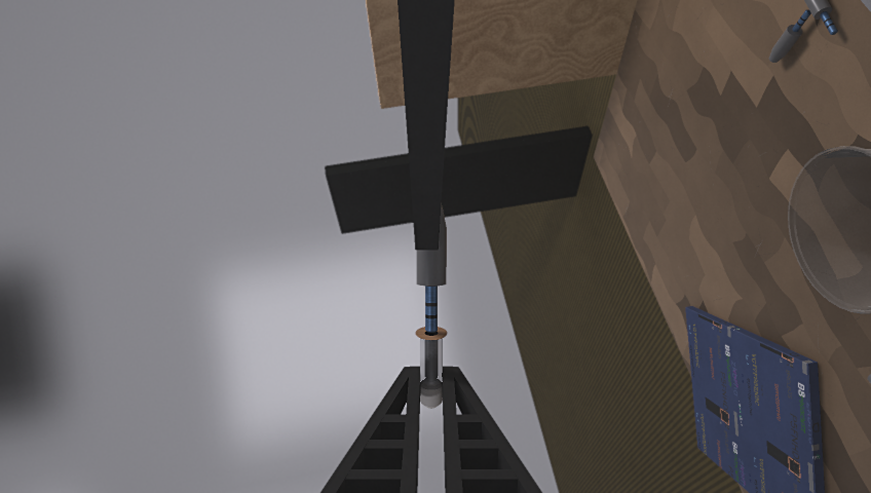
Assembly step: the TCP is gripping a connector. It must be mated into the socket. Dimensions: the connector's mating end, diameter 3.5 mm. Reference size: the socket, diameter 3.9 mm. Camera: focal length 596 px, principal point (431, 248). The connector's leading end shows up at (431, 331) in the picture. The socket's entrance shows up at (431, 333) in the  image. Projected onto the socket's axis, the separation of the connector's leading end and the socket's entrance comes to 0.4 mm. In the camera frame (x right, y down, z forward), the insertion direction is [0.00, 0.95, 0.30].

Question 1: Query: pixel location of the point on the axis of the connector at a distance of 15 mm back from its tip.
(431, 280)
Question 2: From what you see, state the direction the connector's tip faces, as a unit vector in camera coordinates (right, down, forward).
[0.00, 1.00, 0.08]
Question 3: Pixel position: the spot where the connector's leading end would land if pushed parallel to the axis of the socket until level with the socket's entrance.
(431, 333)
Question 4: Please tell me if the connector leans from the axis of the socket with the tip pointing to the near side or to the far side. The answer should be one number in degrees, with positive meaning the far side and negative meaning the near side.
-13
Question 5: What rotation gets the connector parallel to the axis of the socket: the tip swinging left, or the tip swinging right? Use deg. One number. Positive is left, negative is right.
0
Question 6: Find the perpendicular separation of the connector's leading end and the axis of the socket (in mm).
0.0
